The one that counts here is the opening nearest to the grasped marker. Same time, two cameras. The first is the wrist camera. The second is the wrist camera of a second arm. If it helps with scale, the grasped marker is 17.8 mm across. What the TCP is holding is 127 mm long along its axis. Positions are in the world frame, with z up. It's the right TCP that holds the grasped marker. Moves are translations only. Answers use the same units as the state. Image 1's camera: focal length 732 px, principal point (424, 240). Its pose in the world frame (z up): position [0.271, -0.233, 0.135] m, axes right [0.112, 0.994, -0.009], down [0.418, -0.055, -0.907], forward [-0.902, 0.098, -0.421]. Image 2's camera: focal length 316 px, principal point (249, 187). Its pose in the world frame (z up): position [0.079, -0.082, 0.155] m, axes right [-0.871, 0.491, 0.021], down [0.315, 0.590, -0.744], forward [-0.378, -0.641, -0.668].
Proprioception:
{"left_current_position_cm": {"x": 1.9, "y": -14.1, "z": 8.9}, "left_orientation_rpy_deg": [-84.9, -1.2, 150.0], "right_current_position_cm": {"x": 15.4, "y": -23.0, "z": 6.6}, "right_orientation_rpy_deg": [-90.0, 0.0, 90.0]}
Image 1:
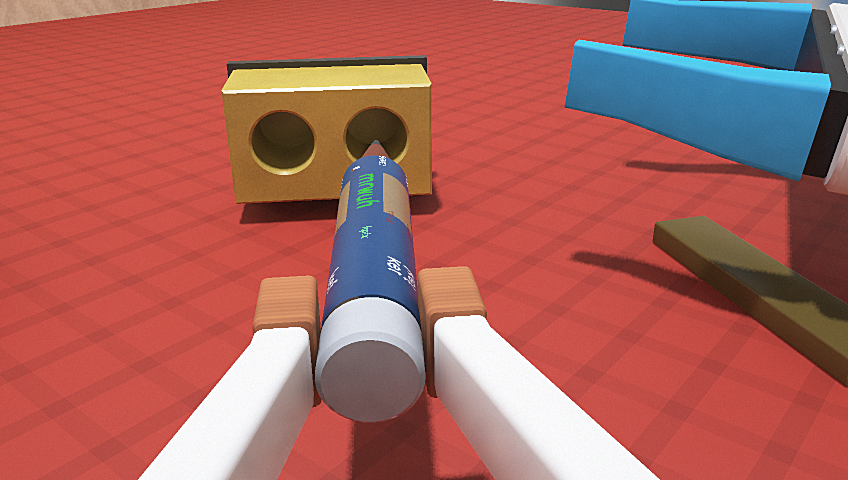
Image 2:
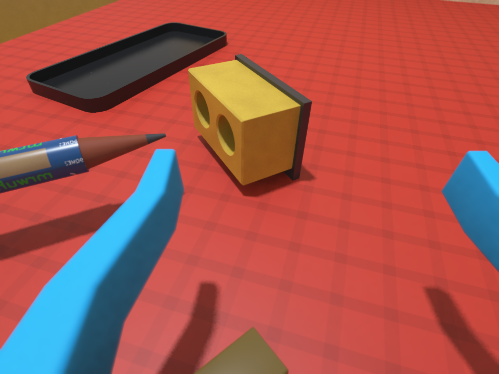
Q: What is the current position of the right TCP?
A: {"x": 15.4, "y": -23.0, "z": 6.6}
